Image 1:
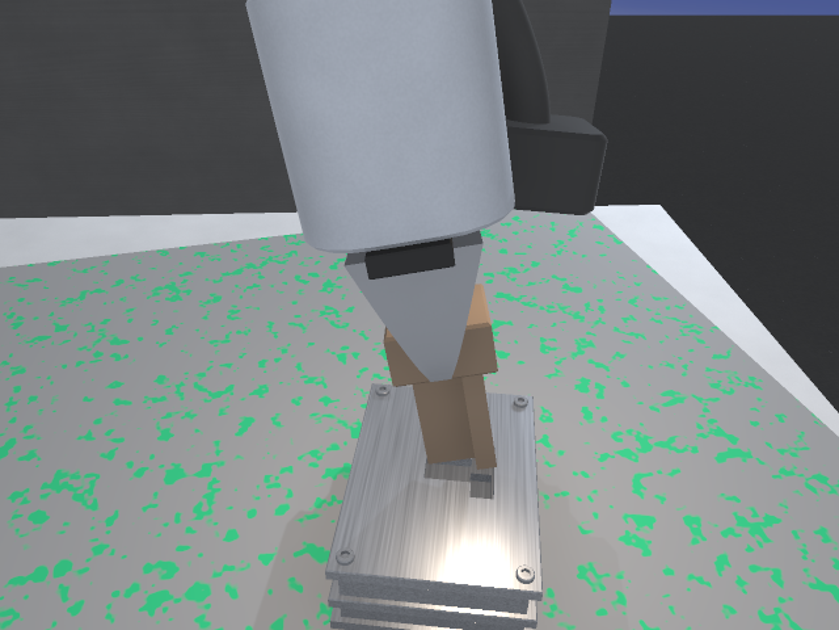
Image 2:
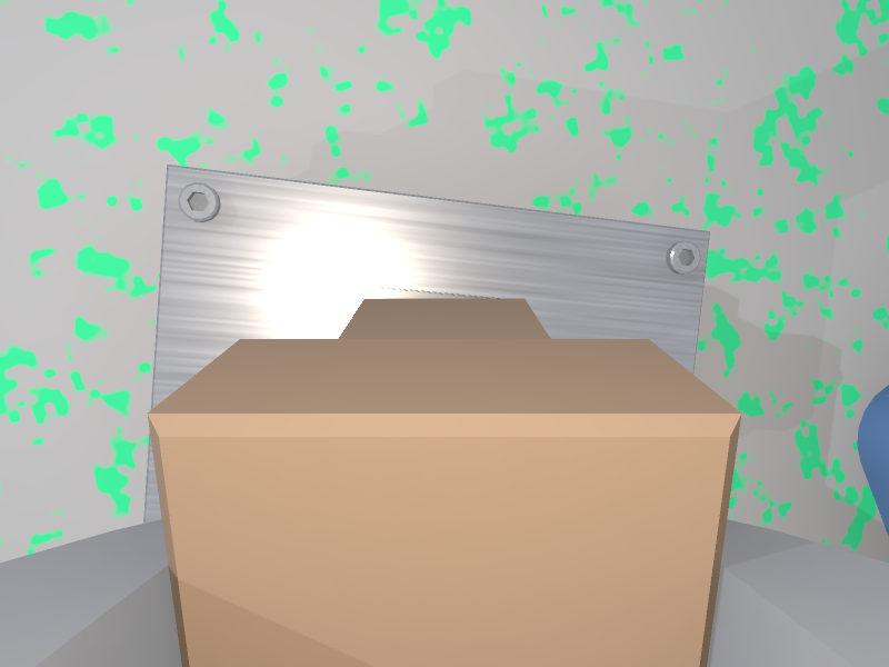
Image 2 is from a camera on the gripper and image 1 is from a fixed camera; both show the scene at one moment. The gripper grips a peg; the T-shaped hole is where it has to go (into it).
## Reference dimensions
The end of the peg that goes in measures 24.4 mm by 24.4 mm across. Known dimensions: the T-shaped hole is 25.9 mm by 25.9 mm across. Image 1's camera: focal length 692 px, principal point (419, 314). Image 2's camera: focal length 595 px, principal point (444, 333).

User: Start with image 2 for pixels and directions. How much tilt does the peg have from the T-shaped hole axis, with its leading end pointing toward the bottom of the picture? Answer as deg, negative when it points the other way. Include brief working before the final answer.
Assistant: Leading end at (444, 374)
50 mm back along its center line: (444, 587)
If it were straight, that would be at (558, 467)
The difference has a component of 120.8 px toward the bottom of the picture
At about 12.92 px/mm, that's 120.8 / 12.92 = 9.3 mm
Its back end leans asin(9.3 / 50) = 11° that way, so its leading end points toward the top of the picture
Answer: -11

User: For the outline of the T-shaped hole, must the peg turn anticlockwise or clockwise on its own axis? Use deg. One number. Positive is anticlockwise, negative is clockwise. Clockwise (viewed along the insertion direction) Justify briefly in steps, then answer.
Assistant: Across its leading end, its midline runs from (366, 374) to (522, 374)
Matched to the T-shaped hole, that would run from (367, 366) to (521, 383)
So it's rolled about 6° anticlockwise
Answer: -6

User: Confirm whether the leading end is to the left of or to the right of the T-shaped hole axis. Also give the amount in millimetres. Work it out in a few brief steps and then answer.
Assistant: Leading end at (444, 374), T-shaped hole at (436, 367)
Gap along the axis ≈ 9.2 mm
Pushed straight in, it lands at (435, 367)
Its miss has a component of 1.4 px to the left
Scale that way ≈ 5.72 px/mm
Offset = 1.4 / 5.72 = 0.2 mm
Answer: 0.2 mm left
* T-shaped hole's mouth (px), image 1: (459, 469)
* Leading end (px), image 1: (460, 451)
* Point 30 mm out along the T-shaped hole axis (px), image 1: (463, 409)
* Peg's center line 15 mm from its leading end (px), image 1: (454, 416)
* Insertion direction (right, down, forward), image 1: [-0.02, 0.83, 0.56]
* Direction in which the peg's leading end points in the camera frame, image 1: [0.17, 0.90, 0.41]
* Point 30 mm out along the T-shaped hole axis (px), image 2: (475, 398)
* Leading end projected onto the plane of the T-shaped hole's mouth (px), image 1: (459, 468)

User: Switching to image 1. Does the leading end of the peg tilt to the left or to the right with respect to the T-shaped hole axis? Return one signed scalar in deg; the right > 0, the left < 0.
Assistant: 12

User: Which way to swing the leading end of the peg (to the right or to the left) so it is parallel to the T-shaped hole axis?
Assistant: Left

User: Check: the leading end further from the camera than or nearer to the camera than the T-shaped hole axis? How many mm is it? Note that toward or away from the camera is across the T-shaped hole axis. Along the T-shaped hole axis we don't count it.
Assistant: 0.2 mm further

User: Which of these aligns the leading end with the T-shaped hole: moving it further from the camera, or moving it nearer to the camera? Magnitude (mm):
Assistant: 0.2 mm nearer
